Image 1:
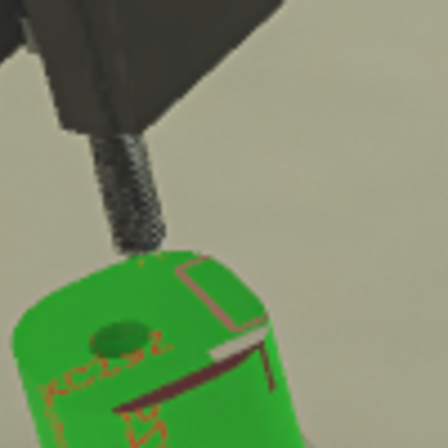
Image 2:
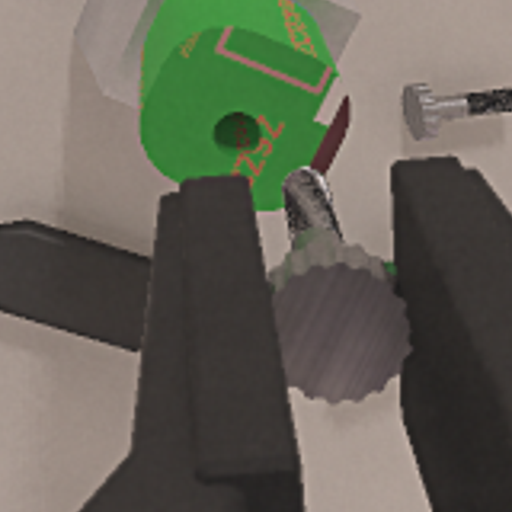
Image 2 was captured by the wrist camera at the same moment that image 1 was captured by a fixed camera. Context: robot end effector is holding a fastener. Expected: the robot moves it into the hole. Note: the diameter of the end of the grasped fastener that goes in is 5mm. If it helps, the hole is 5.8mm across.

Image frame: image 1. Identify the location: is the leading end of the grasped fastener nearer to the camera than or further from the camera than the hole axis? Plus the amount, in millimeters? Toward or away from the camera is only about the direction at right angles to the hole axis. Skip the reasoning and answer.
Nearer, 5 mm
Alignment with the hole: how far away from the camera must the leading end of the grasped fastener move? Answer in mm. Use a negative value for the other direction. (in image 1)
5
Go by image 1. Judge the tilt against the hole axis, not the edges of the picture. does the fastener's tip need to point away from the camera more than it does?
yes
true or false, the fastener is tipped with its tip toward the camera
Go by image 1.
true
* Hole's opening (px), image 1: [119, 339]
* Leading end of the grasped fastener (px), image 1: [140, 244]
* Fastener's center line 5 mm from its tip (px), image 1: [128, 192]
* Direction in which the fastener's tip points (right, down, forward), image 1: [0.23, 0.94, 0.26]
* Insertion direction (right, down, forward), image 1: [0.26, 0.90, 0.36]
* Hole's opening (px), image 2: [237, 134]
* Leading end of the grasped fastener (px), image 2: [305, 188]
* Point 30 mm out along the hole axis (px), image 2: [269, 317]
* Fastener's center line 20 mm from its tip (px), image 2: [330, 303]
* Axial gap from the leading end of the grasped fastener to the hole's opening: 11 mm
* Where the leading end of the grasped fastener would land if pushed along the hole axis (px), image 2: [289, 132]
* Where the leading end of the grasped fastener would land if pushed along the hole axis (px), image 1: [171, 353]
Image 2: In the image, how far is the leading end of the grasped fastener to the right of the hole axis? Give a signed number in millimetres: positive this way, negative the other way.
6
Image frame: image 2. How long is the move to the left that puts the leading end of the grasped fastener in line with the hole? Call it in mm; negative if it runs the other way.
6
